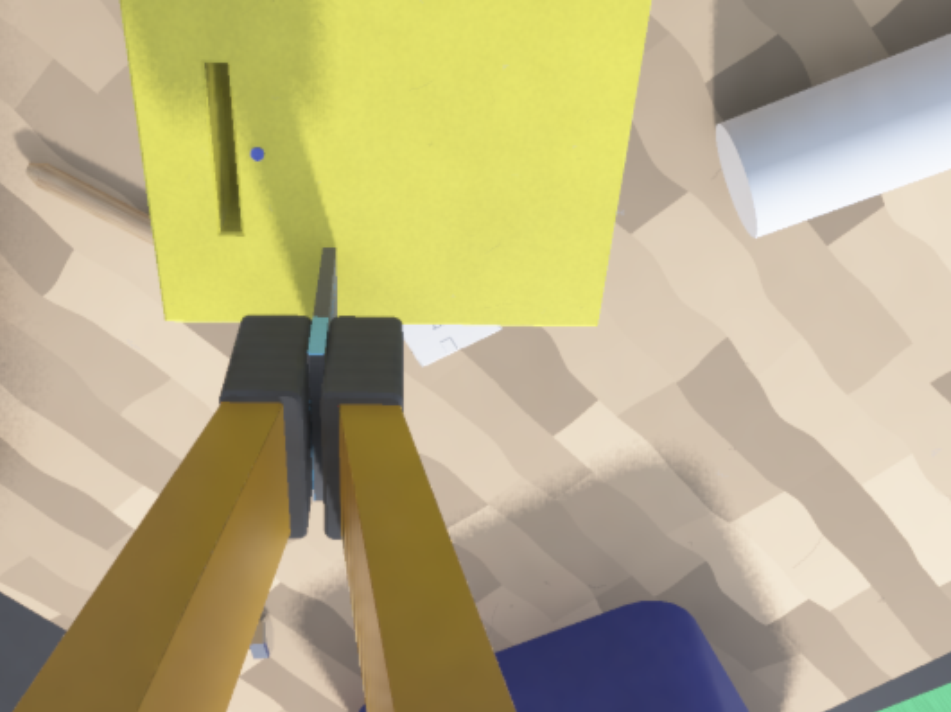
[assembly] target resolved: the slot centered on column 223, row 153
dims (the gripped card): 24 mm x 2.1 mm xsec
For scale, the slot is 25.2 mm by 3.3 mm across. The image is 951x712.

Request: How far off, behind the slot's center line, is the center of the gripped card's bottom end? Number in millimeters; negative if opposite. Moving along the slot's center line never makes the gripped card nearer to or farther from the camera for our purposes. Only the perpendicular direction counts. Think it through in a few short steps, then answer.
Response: Leading end at (331, 316), slot at (223, 153)
Gap along the axis ≈ 0.5 mm
Pushed straight in, it lands at (331, 314)
Its miss has a component of 131.8 px away from the viewer
Scale that way ≈ 5.98 px/mm
Offset = 131.8 / 5.98 = 22.0 mm
=> +22.0

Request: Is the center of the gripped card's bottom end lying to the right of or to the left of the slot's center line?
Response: Right

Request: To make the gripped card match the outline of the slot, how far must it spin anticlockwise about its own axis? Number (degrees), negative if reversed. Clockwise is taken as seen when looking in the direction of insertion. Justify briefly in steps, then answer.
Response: Across its leading end, its midline runs from (324, 316) to (337, 316)
Matched to the slot, that would run from (324, 316) to (337, 316)
So it's rolled about 0°
=> 0
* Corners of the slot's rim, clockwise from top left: (203, 63), (227, 63), (241, 233), (220, 233)
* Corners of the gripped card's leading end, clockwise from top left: (322, 246), (336, 247), (338, 380), (326, 379)
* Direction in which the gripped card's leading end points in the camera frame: [0.02, -0.56, 0.83]
